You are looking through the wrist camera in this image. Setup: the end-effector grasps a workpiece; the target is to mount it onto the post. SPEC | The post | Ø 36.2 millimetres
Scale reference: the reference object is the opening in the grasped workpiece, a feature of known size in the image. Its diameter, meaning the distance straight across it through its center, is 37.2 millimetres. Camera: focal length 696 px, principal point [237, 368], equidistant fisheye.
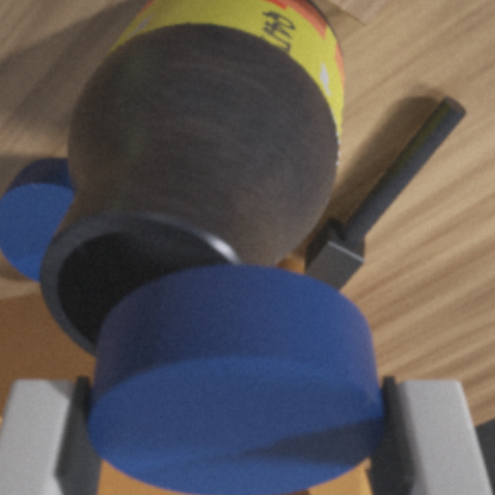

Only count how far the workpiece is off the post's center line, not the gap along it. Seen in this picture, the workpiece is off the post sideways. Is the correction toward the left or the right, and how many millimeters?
Toward the left, 14.8 mm

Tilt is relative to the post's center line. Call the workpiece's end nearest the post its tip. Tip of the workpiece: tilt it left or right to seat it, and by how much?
Right by 11°

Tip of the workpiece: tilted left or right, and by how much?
Left by 11°

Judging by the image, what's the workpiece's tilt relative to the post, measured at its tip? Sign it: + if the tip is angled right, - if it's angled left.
-11°

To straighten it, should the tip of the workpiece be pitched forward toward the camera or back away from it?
The tip should be pitched back away from the camera.

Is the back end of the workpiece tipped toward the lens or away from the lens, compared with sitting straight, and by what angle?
Away from the lens, 5°
